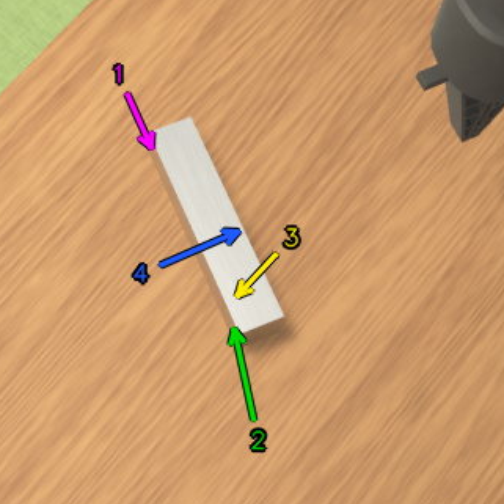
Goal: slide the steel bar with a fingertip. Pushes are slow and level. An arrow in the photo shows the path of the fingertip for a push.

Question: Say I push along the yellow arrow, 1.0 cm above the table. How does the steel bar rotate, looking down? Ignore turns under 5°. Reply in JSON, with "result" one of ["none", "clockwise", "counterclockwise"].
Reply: {"result": "clockwise"}
